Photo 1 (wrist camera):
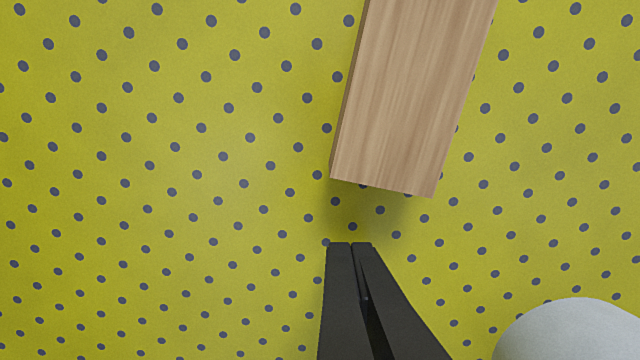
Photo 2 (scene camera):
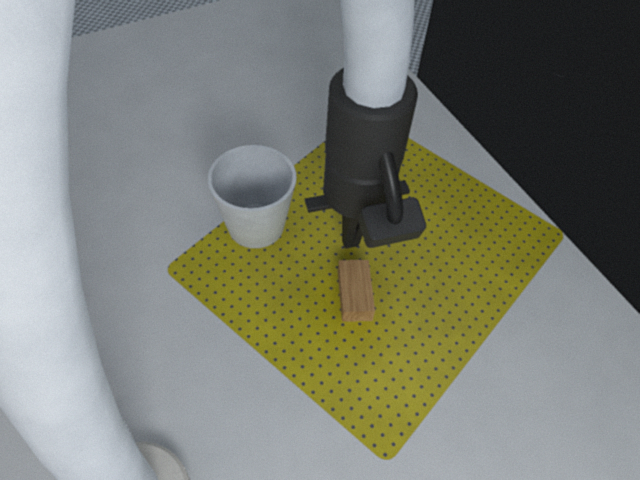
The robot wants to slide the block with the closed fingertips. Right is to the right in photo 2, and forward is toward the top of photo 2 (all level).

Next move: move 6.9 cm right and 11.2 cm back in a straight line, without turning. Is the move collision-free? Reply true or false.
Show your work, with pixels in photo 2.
Path of the gripper's tip: [350, 243] to [425, 340]
Height above the table: 0.6 cm to 0.6 cm
After 2.5 cm, a finger hits the block at [359, 260].
Answer: false
